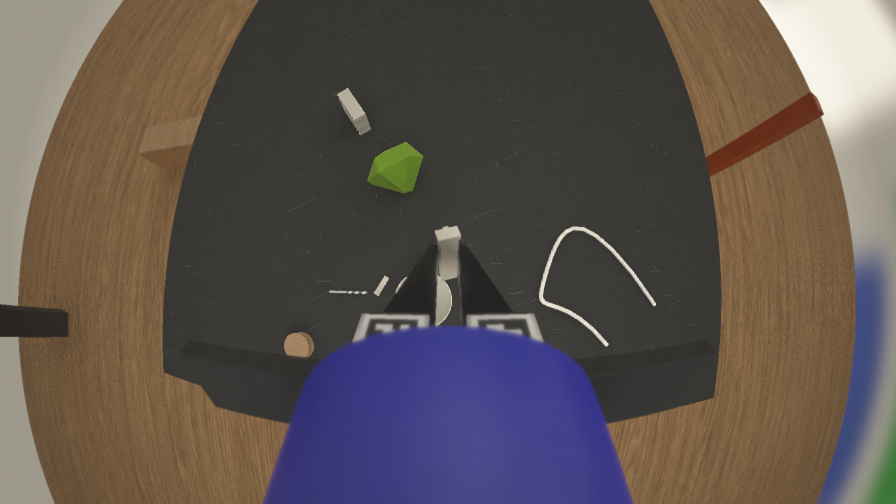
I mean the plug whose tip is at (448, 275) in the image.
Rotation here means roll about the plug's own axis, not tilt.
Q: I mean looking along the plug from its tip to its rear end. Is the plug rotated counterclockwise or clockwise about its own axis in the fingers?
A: Clockwise
